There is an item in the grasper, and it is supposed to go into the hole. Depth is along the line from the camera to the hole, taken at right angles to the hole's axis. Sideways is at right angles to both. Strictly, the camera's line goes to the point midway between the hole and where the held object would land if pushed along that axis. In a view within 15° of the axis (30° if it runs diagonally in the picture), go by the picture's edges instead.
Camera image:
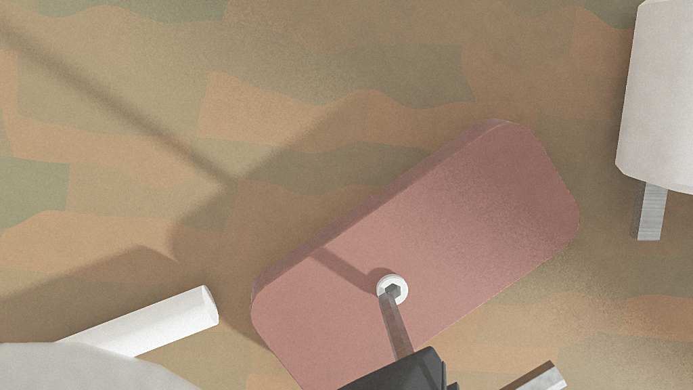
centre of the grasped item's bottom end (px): [386, 299]
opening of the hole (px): [392, 291]
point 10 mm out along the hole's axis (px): [400, 306]
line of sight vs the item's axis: 22°

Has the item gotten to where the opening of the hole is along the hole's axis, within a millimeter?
yes
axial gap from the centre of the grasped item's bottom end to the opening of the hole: 0.3 mm
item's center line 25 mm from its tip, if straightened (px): [406, 343]
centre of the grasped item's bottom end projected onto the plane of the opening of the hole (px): [385, 298]

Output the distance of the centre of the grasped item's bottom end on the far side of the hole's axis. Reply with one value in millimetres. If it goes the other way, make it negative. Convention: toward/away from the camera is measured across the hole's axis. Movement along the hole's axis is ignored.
1.0

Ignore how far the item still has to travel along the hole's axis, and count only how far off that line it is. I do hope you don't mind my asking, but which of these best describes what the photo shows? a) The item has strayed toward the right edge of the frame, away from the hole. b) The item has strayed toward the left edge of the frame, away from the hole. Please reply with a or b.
b

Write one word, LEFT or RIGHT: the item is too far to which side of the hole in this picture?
LEFT

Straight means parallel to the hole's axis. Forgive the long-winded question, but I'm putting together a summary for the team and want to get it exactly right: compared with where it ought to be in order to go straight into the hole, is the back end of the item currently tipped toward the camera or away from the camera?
Toward

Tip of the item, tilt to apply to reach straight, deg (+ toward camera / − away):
3°

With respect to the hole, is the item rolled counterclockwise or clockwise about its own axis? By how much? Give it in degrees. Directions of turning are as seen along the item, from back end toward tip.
clockwise, 2°

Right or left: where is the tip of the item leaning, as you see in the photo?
right

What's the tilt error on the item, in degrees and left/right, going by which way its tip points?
2° right
